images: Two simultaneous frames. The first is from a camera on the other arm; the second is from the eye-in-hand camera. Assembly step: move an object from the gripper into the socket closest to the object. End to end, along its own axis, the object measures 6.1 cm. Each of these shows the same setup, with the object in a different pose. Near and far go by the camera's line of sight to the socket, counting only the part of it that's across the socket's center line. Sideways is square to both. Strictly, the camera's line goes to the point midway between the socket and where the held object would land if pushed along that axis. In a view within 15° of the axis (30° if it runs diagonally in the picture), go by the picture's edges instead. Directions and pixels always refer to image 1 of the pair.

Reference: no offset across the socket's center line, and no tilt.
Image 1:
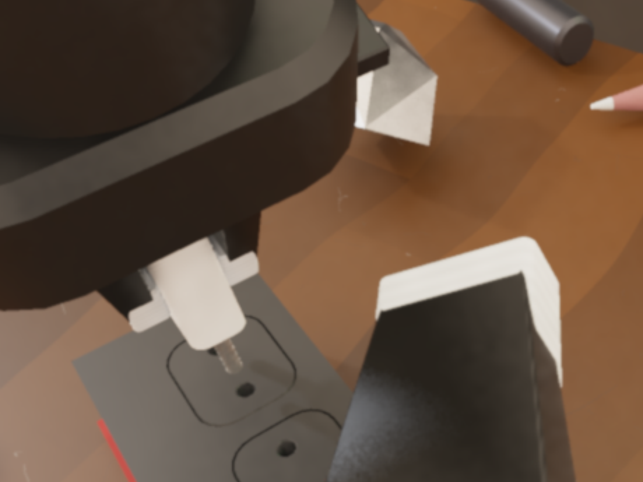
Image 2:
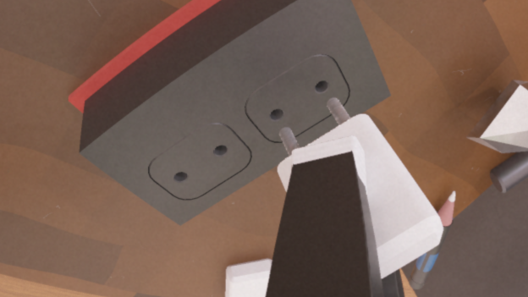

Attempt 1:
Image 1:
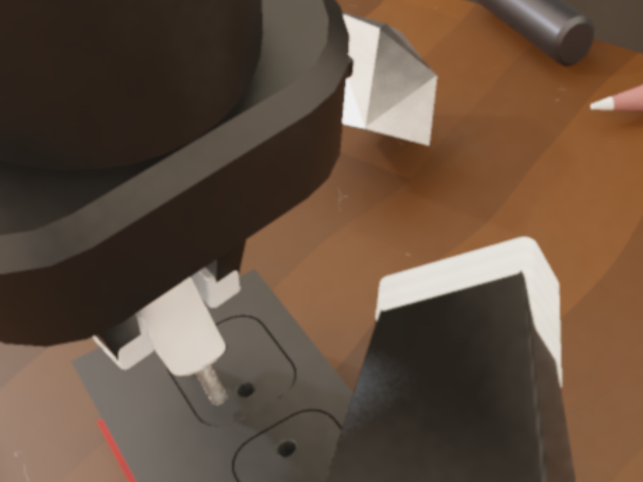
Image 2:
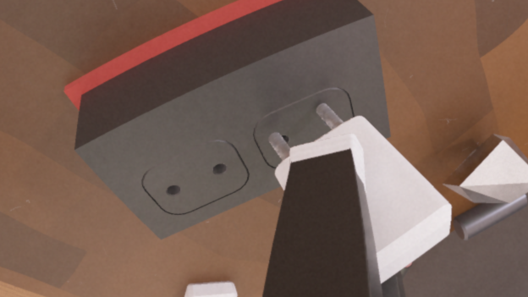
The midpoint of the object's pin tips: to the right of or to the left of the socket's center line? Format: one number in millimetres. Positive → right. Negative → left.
-7.5

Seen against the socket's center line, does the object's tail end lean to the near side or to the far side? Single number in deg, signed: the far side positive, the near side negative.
9

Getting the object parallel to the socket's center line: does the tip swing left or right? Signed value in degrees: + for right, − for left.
0

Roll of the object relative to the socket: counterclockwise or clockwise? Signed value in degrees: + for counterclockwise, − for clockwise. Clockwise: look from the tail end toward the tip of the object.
2
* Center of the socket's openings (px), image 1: [231, 368]

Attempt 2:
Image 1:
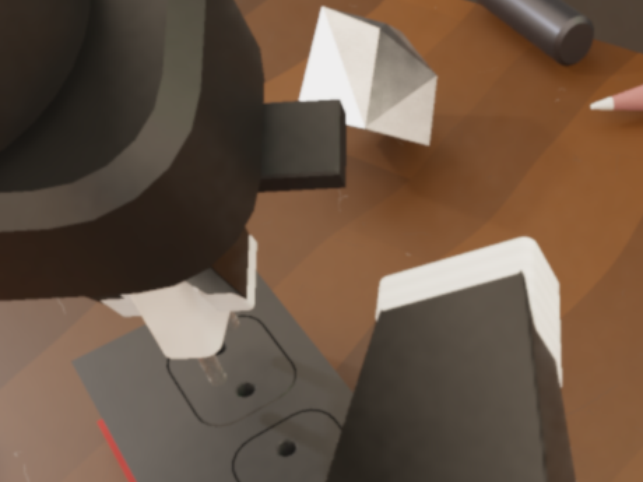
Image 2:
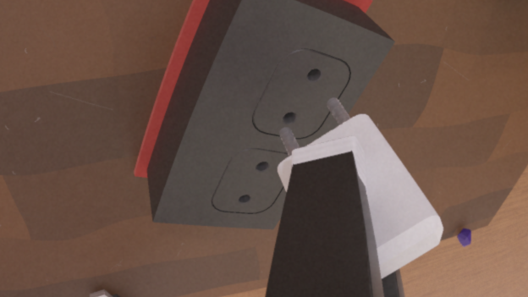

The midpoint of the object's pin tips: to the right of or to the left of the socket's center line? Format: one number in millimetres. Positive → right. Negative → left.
0.6

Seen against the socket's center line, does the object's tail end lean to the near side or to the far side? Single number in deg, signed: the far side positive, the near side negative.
0

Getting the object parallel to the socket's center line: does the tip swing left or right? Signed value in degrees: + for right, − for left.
0

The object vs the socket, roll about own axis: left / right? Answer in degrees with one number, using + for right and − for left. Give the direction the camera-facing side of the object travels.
-35
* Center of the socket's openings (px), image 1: [231, 368]
